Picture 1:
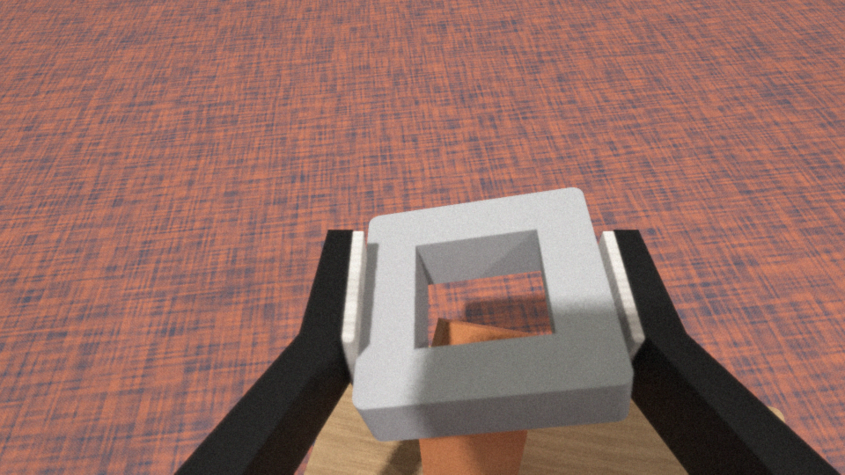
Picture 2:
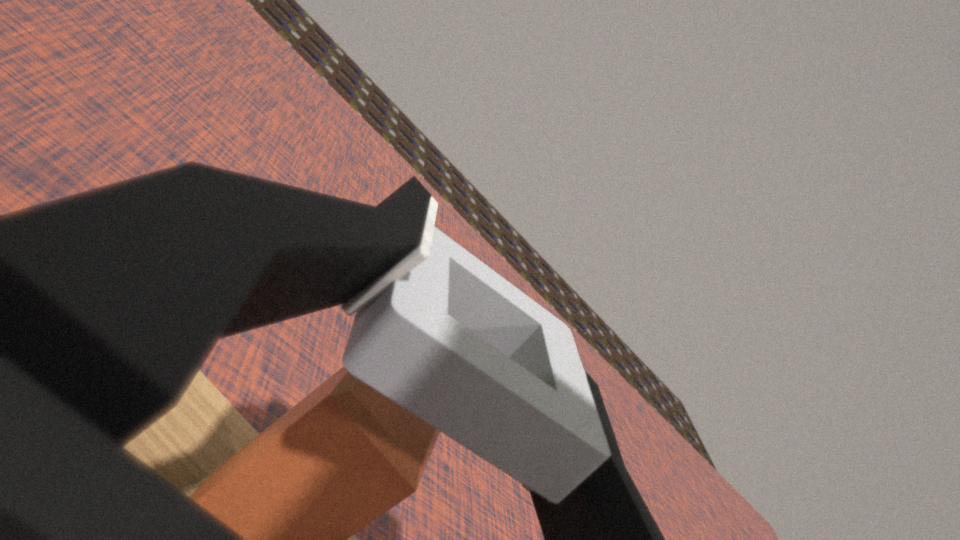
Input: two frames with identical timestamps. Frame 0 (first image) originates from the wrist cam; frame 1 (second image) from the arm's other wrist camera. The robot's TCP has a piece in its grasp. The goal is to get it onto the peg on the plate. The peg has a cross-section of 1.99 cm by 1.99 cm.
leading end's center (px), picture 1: [487, 324]
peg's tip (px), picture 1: [479, 365]
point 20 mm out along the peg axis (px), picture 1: [483, 302]
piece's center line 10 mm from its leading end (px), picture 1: [480, 289]
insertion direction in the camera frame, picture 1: [0.05, 0.66, 0.75]
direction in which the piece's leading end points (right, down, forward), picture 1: [0.20, 0.67, 0.71]
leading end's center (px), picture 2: [456, 366]
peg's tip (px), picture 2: [399, 406]
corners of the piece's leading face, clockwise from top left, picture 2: [374, 253], [532, 365], [560, 509], [338, 367]
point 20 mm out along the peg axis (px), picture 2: [491, 336]
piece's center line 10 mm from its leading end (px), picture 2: [496, 324]
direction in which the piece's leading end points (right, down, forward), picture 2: [-0.64, 0.71, 0.29]
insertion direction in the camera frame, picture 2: [-0.75, 0.60, 0.28]
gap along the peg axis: 11.6 mm
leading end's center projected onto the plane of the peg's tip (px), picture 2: [404, 405]
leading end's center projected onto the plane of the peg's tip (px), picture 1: [485, 359]
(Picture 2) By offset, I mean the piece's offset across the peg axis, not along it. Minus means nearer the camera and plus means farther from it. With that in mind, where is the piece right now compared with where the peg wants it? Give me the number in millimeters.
+1.5 mm
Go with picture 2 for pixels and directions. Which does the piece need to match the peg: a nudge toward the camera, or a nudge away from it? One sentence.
It needs a nudge toward the camera.
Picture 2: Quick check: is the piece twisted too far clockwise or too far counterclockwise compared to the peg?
counterclockwise
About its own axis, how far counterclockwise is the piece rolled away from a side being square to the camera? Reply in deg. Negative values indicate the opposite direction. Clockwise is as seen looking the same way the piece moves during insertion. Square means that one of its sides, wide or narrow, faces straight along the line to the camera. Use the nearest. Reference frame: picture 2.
21
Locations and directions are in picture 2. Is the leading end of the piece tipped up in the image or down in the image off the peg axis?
down
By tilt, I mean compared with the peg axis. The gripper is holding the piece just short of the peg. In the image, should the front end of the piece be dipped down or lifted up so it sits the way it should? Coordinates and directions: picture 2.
up
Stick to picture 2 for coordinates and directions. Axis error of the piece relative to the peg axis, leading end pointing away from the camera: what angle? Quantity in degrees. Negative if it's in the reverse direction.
2
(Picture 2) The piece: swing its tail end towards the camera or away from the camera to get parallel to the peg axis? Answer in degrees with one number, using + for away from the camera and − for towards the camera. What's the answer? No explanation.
2
